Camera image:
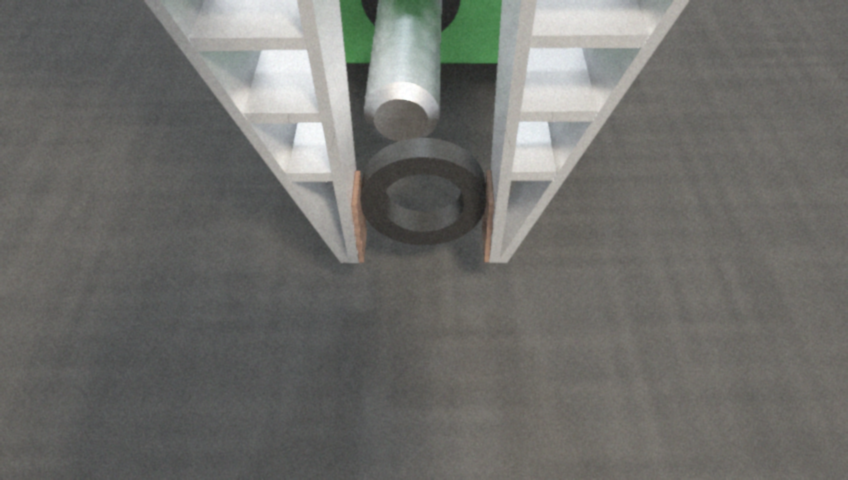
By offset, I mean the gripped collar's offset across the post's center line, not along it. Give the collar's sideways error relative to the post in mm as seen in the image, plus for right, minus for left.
+4.8 mm
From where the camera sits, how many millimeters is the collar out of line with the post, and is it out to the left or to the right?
4.8 mm, to the right
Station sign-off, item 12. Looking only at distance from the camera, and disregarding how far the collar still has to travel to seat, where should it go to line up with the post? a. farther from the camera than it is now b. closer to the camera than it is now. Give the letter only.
b
